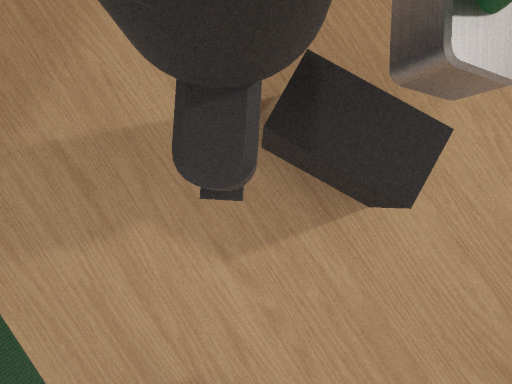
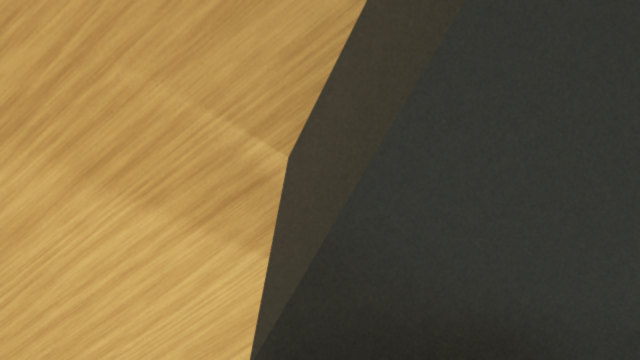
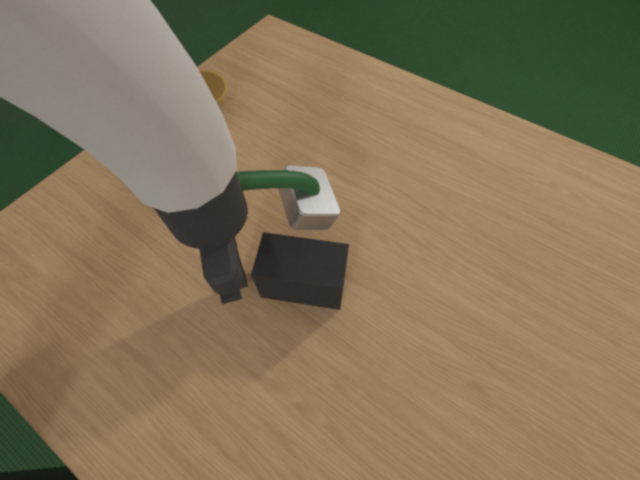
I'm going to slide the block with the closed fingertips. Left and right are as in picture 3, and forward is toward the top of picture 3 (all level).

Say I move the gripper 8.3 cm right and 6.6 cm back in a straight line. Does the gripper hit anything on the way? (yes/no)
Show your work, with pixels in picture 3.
Path of the gripper's tip: [243, 282] to [321, 344]
Height above the table: 0.6 cm to 0.6 cm
After 1.2 cm, a finger hits the block at [250, 274].
Answer: yes
